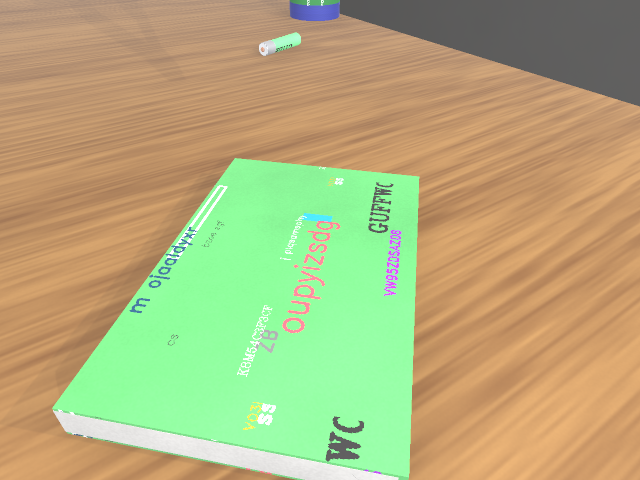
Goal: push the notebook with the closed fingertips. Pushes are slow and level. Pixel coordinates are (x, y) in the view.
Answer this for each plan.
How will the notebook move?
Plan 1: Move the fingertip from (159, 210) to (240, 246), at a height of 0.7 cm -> It slides along with almost no turn.
